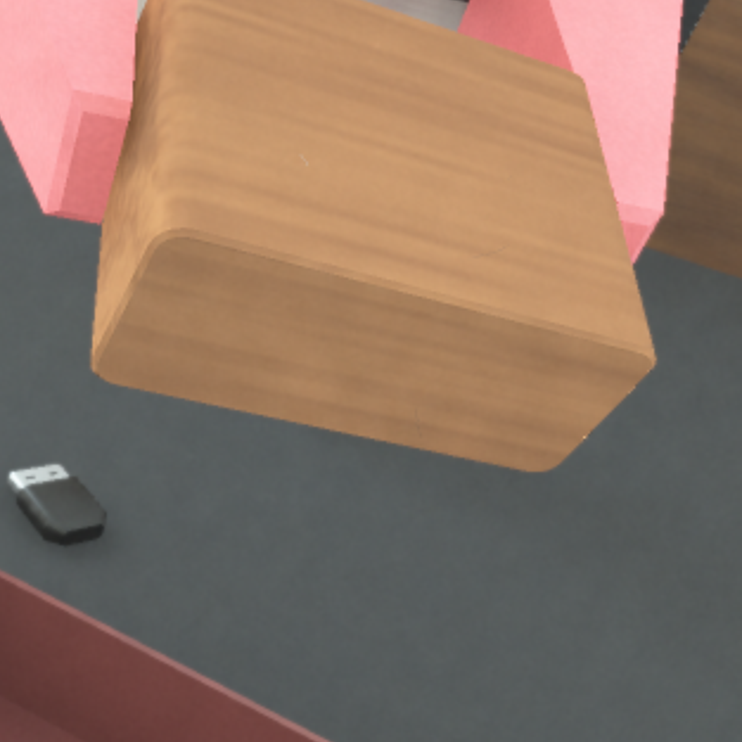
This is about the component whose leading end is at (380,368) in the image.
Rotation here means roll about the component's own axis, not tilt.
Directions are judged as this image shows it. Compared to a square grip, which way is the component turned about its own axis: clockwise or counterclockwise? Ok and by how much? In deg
clockwise, 6.0°
